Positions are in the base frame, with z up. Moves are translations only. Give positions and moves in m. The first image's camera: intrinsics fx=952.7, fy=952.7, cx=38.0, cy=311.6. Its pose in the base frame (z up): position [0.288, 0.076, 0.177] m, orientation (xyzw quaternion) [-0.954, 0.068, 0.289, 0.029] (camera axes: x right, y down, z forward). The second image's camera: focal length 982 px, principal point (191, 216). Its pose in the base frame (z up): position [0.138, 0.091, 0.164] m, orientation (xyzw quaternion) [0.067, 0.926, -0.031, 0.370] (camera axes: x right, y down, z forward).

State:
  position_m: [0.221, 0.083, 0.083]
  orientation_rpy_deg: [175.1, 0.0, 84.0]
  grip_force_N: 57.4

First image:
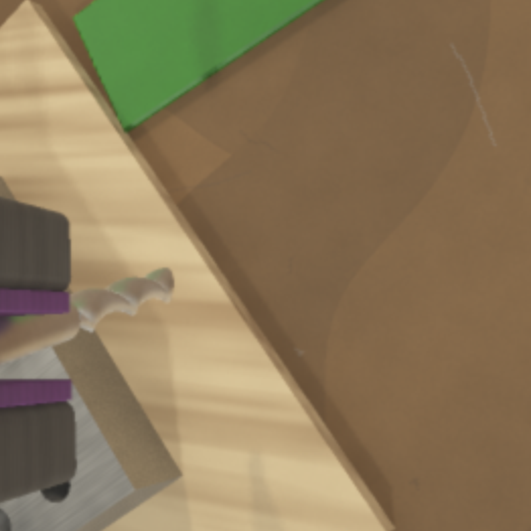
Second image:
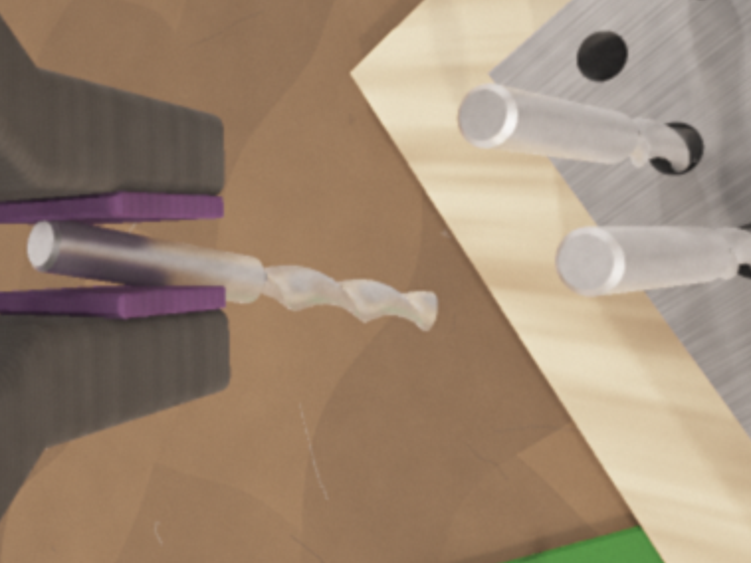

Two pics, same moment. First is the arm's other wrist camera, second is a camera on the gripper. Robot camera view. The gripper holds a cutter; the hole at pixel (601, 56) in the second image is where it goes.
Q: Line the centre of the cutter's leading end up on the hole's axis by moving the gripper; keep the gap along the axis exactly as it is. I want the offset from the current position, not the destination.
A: [-0.030, -0.033, 0.000]
